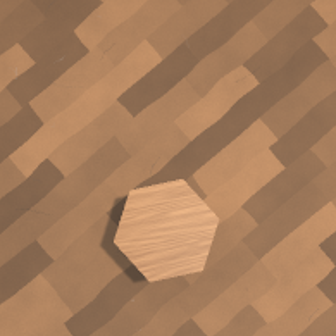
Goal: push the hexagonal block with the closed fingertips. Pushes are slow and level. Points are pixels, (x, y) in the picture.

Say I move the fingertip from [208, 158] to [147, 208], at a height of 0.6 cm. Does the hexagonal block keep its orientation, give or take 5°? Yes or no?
No
